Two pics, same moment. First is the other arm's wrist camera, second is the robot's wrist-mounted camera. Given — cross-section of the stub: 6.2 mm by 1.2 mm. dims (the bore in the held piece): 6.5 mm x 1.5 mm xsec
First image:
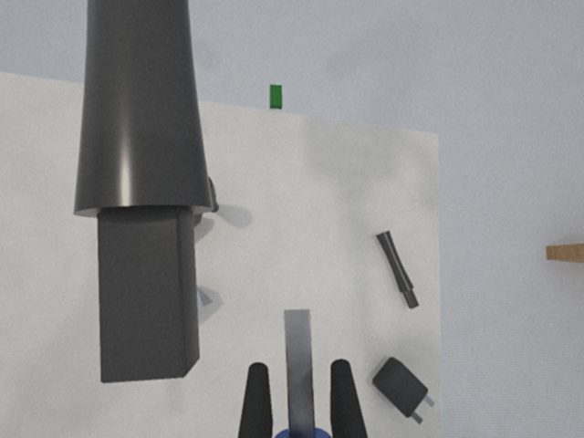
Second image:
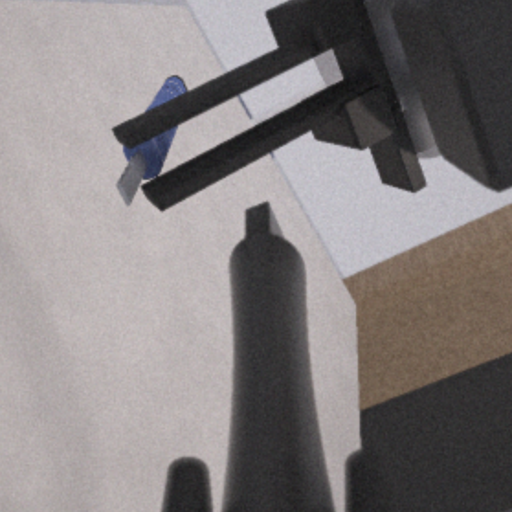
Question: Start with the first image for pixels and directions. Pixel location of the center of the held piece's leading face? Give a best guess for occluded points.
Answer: [153, 371]

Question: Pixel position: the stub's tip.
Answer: [296, 309]

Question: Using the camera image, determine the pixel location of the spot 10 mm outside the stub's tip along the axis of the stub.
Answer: [295, 266]

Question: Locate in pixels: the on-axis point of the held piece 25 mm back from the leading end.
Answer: [147, 190]

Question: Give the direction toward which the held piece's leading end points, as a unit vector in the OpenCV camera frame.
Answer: [0.07, 0.99, -0.07]

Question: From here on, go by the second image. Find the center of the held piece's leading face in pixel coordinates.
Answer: [265, 224]

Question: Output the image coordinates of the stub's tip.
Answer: [123, 194]

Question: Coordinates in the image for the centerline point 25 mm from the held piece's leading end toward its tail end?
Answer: [267, 280]

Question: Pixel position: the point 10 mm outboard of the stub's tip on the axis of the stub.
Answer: [114, 210]

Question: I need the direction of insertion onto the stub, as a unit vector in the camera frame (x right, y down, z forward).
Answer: [-0.04, -0.29, 0.96]

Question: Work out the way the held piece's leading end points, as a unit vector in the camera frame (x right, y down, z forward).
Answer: [-0.01, -0.33, 0.94]

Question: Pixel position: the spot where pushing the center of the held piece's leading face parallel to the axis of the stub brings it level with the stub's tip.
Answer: [265, 223]

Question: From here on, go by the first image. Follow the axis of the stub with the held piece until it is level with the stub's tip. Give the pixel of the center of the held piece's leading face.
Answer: [153, 374]

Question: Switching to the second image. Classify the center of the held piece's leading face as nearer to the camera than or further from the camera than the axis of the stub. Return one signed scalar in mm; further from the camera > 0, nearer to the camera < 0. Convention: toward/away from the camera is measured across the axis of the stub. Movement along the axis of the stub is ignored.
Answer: +1.6

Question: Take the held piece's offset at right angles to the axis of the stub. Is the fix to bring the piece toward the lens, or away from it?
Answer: Toward the lens, 1.6 mm.

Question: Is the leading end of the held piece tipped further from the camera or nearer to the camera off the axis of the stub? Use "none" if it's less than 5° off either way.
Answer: none

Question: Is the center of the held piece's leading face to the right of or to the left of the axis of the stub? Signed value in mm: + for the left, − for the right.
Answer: -34.0

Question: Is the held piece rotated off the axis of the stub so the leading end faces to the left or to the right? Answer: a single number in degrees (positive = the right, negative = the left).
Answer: +1

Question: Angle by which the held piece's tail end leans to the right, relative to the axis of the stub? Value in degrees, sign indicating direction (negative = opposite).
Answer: -1

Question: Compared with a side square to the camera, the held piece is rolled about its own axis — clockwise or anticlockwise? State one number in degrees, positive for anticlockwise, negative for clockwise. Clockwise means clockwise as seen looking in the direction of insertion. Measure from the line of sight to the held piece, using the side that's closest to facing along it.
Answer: +20

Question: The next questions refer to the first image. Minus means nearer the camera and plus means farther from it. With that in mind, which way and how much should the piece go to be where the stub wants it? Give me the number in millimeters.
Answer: +23.5 mm

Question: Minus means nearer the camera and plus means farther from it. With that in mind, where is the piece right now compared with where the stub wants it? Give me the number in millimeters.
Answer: -23.5 mm
